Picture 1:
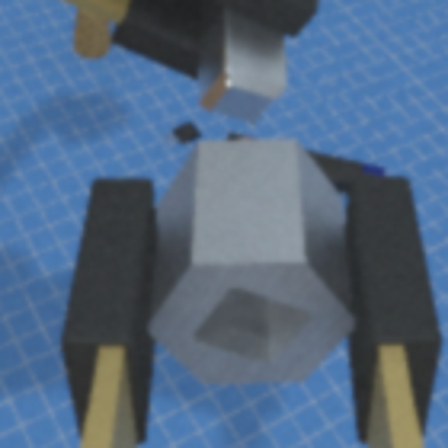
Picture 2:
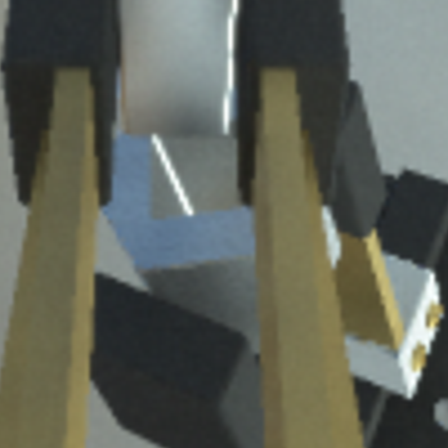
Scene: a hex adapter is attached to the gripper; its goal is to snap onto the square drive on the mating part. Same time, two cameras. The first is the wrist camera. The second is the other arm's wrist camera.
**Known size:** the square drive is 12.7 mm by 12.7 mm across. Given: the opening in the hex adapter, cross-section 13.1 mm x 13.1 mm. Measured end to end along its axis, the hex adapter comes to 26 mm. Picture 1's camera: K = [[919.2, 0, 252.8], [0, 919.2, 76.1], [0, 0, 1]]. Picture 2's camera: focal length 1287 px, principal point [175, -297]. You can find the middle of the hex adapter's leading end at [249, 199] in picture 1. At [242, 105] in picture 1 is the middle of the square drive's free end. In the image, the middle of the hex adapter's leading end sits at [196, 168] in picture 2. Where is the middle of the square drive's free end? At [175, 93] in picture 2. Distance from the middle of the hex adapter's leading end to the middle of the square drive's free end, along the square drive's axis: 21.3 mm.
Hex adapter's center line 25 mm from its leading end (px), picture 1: [251, 320]
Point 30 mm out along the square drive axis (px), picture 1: [242, 254]
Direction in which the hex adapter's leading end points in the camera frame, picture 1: [-0.01, -0.59, 0.81]
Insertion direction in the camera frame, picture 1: [-0.01, -0.79, 0.61]
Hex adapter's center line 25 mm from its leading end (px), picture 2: [236, 259]
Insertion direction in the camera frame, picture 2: [0.00, -0.69, -0.72]
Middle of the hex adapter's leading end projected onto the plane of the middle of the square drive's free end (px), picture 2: [198, 93]
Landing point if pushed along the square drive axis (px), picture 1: [249, 96]
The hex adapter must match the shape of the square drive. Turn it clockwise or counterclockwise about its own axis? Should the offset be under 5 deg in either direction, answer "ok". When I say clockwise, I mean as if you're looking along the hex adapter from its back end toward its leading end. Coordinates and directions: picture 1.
ok
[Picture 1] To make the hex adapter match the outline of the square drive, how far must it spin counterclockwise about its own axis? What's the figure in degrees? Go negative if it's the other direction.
+1
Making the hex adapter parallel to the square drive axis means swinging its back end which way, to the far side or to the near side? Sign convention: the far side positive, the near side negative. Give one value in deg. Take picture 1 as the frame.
+16
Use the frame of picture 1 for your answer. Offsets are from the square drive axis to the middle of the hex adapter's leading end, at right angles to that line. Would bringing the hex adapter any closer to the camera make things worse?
Yes
